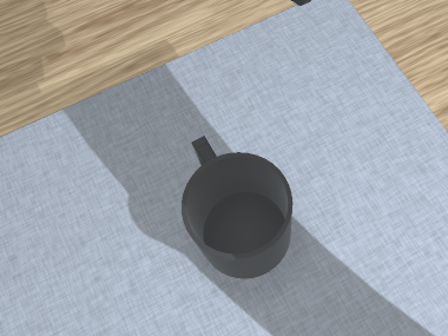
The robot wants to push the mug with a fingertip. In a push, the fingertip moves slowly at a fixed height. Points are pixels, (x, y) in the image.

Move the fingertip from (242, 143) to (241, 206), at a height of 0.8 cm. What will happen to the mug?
It slides along with almost no turn.
